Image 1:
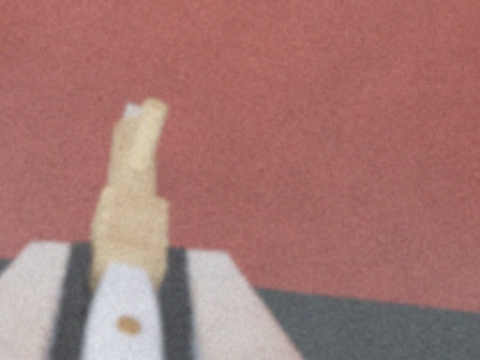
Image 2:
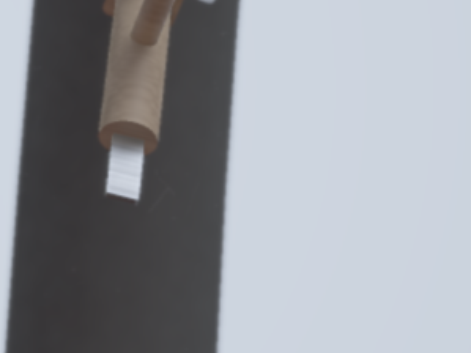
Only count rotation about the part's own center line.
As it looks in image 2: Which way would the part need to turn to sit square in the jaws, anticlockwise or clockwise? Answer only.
Clockwise

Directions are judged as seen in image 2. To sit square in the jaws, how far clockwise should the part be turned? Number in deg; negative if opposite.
+12
